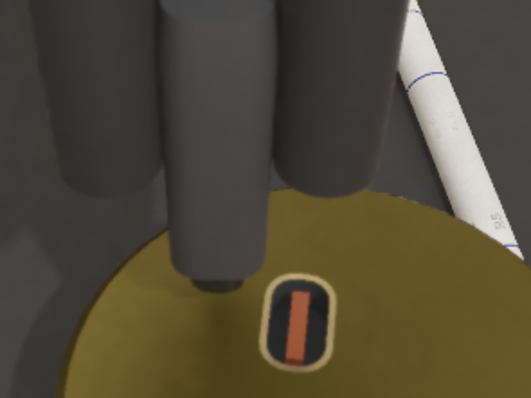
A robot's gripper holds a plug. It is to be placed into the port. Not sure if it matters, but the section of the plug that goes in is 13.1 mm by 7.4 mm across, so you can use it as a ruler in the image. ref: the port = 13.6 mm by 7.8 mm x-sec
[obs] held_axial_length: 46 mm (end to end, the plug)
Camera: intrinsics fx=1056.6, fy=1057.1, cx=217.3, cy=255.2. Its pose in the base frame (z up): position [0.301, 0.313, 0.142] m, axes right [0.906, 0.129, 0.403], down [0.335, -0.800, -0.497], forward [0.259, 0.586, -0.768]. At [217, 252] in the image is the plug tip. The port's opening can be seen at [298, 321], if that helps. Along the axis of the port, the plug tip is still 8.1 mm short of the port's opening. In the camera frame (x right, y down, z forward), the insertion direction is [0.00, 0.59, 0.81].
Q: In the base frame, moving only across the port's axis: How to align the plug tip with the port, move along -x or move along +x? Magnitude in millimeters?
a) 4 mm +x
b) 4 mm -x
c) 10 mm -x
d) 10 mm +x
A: d
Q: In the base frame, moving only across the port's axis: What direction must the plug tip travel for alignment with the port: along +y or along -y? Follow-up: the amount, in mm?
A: -y, 4 mm
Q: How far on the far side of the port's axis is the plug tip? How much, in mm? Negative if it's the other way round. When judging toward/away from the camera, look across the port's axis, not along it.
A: +5
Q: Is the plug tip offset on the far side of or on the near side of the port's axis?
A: far side
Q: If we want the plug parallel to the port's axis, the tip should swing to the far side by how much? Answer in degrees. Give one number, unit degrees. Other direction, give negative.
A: 0
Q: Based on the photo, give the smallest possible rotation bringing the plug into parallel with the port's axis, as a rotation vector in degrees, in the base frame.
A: [0, 0, 0]
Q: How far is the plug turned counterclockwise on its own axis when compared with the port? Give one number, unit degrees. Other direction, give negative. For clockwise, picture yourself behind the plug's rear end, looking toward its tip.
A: +7
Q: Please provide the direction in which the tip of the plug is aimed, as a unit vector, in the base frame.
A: [0.41, 0.00, -0.91]
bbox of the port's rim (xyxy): [266, 279, 329, 366]
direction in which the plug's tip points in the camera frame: [0.00, 0.59, 0.81]
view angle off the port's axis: 33 deg
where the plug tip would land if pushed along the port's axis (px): [217, 287]
